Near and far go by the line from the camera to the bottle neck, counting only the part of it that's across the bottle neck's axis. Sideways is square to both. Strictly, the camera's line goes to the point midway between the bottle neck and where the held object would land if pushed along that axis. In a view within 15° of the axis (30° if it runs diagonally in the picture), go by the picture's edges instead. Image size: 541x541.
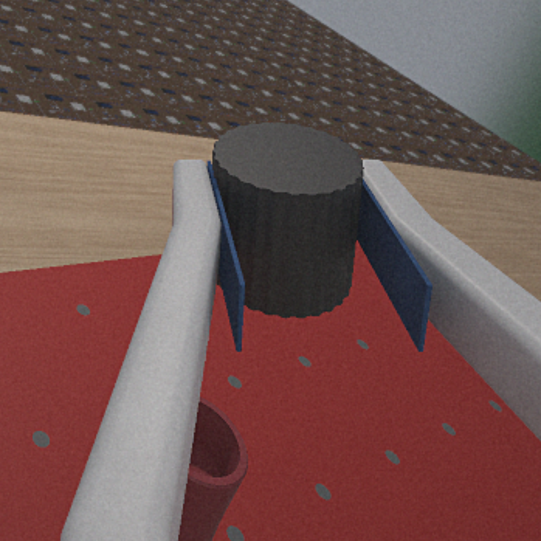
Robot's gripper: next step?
Swing the gripped cap's tail end 18 degrees right and 11 degrees farther from the camera, pivoting on its leading end. Move the gripped cap 1.5 mm right and 3.0 mm closer to the camera. Then slide it straight on.

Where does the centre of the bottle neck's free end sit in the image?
[199, 434]

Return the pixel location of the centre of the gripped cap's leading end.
[278, 269]

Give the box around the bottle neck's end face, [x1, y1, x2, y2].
[151, 390, 246, 484]

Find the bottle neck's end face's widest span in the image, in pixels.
114

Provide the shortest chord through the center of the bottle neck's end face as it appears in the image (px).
70

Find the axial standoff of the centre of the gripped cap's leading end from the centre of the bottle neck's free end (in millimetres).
47.7

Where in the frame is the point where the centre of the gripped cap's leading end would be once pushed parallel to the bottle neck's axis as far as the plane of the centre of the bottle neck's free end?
[197, 423]

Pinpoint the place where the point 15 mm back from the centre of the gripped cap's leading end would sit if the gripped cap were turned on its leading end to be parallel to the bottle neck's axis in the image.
[305, 216]
